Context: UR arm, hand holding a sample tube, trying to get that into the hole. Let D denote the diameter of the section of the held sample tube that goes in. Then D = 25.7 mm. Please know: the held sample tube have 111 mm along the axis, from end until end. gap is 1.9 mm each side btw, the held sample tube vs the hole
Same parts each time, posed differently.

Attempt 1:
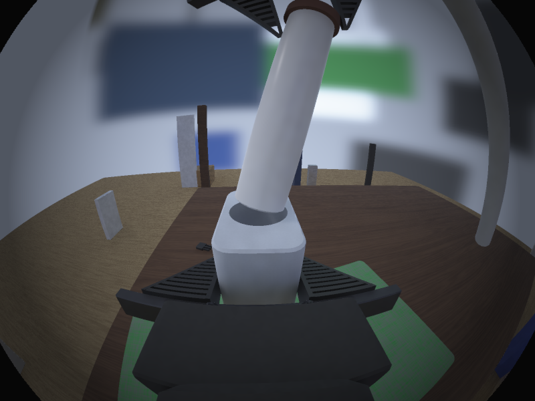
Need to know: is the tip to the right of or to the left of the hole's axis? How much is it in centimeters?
0.05 cm right

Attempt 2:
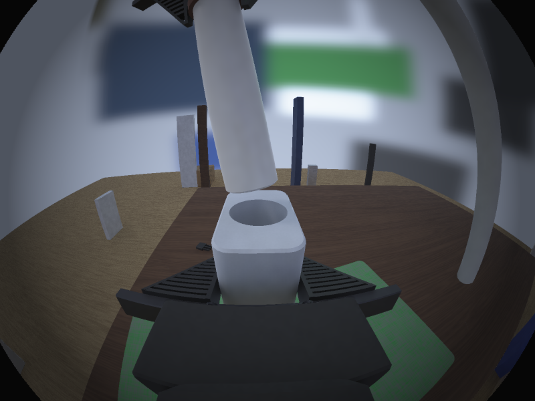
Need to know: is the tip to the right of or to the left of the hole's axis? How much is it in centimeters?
0.30 cm left

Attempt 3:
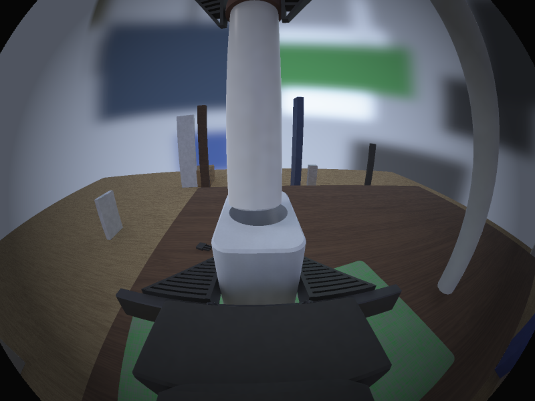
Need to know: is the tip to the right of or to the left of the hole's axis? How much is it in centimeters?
0.15 cm left

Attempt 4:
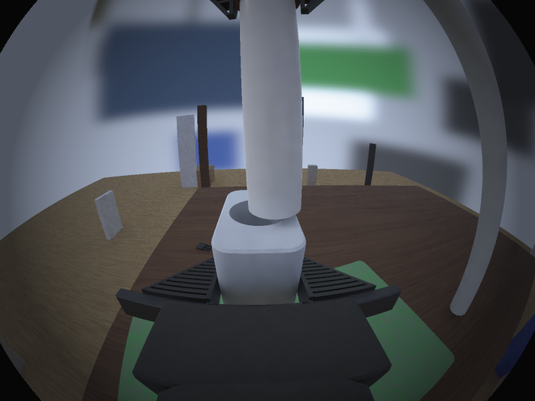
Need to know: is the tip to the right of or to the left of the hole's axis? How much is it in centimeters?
0.81 cm right

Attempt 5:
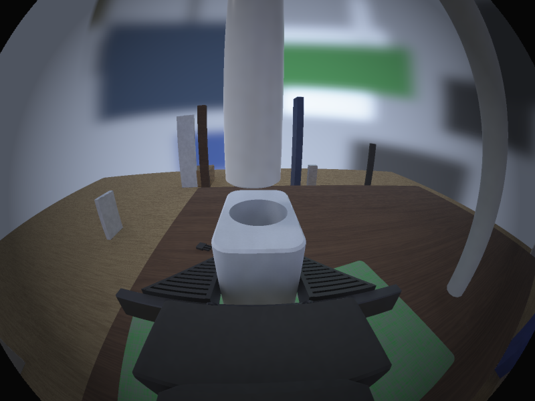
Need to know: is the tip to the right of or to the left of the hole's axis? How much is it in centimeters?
0.25 cm left

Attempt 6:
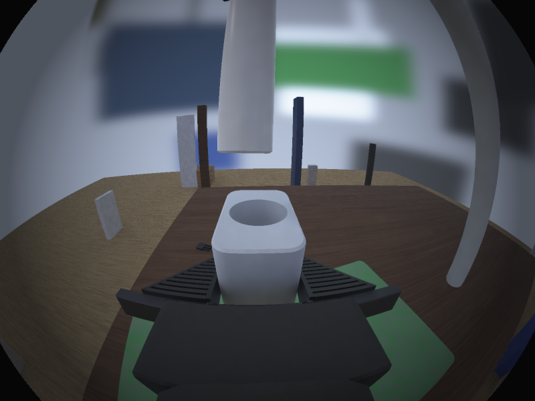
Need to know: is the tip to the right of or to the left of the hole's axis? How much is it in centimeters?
0.63 cm left

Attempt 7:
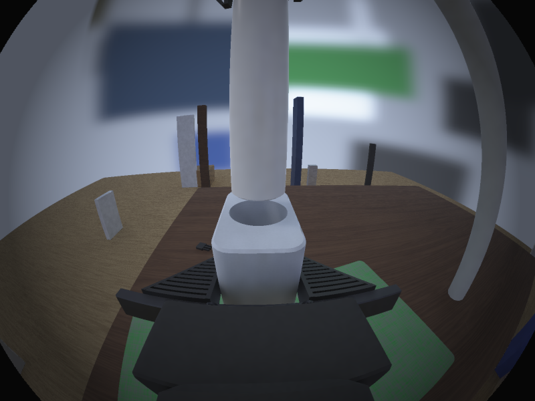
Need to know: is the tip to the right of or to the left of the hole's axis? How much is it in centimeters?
0.00 cm

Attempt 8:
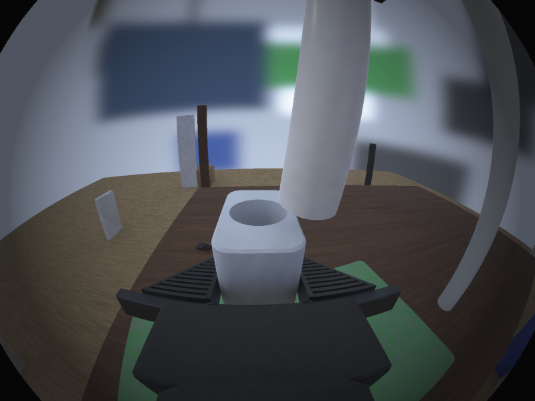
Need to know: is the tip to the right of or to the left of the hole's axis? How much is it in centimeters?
2.25 cm right
